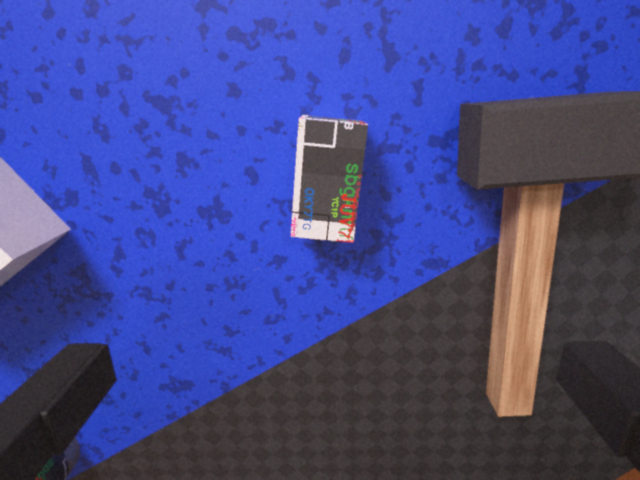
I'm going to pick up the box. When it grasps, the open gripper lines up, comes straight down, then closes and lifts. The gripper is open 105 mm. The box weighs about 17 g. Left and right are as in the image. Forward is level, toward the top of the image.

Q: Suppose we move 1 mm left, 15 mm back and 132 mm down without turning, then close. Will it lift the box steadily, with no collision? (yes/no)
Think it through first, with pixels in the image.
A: Open fingertips: (236, 234) and (421, 232)
Their height above the table: 23 mm
Way in: clear.
The fingers overlap it by 9 mm from their tips.
Width at the pads: 33 mm
Once gripped, the pads press on it head-on.
Weight: about 17 g
Center of mass: (327, 177), 30 mm horizontally from the middle of where it's gripped
The pads can hold that.
Answer: yes

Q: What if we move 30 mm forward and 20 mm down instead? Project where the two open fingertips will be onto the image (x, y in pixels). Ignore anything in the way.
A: (131, 215) and (541, 209)

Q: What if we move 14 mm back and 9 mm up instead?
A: (105, 437) and (566, 438)

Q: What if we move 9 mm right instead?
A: (151, 362) and (599, 361)

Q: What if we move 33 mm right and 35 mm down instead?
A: (271, 292) and (603, 290)
